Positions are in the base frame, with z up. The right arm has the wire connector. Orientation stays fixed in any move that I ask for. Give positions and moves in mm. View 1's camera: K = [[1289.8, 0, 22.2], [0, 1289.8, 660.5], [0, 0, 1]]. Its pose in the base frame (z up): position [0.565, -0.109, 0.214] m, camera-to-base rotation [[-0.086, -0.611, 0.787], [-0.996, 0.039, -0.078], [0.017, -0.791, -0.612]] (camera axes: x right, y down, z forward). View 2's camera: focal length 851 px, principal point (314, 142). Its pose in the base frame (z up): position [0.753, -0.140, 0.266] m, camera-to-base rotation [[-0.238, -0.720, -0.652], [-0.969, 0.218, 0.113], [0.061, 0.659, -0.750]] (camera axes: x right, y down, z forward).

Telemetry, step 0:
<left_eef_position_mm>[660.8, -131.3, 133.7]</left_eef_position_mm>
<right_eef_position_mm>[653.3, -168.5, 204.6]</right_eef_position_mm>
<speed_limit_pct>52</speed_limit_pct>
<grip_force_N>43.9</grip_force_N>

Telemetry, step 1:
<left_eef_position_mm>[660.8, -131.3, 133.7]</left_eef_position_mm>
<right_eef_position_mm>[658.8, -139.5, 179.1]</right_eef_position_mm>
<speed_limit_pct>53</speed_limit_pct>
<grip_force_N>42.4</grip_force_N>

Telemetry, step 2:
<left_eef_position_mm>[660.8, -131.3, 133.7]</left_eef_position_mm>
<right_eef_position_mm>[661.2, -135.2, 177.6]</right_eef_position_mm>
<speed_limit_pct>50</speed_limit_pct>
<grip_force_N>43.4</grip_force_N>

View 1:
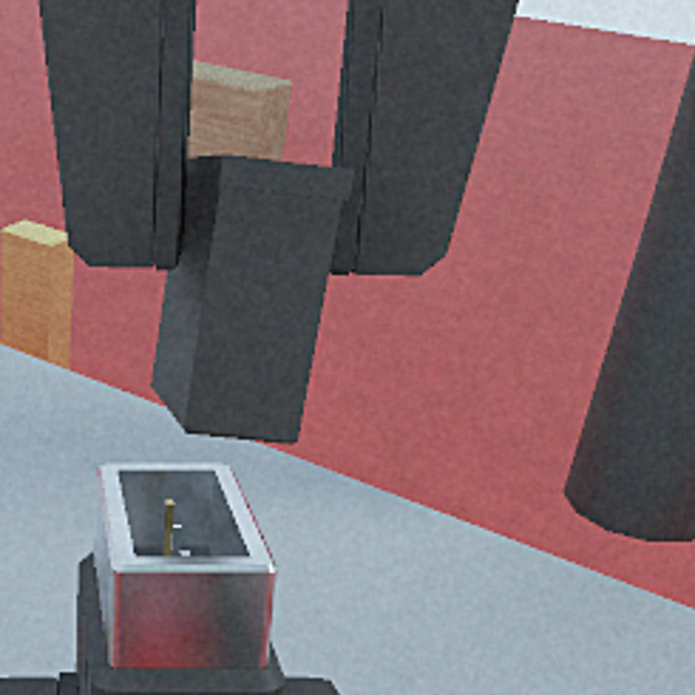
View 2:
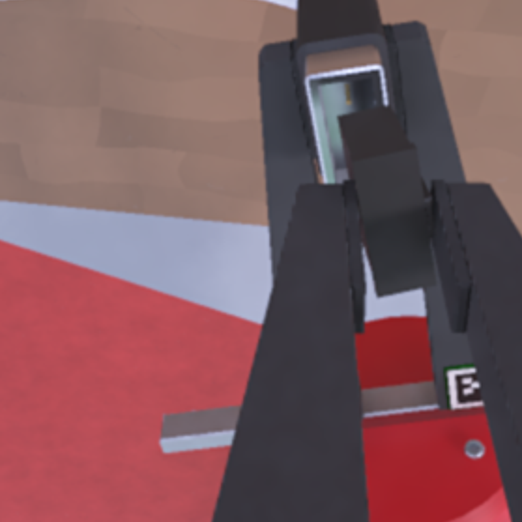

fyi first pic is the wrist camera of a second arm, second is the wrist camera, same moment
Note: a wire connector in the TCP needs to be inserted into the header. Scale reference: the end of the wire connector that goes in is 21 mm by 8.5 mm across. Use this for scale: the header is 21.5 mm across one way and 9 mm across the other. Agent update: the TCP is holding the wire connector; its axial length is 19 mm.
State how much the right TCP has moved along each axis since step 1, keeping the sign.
[2.4, 4.3, -1.5]
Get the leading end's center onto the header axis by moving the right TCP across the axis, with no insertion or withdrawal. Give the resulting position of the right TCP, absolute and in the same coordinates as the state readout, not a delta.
[662.6, -132.8, 177.3]
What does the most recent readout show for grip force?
43.4 N
